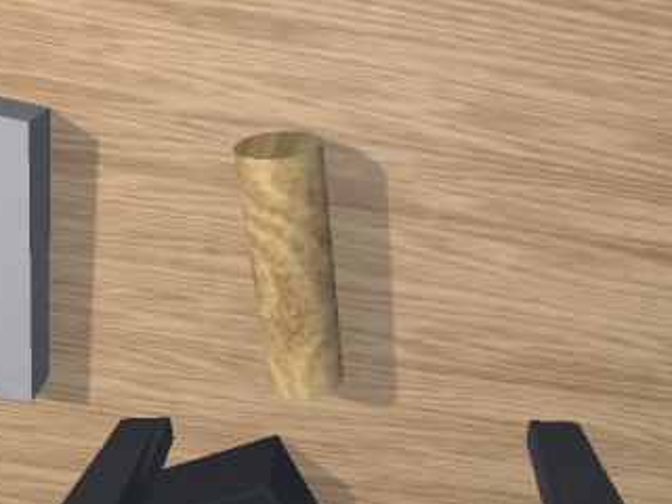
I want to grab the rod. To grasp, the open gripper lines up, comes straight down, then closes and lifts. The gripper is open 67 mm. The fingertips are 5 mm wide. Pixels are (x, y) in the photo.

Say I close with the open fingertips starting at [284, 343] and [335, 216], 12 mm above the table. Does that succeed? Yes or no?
No
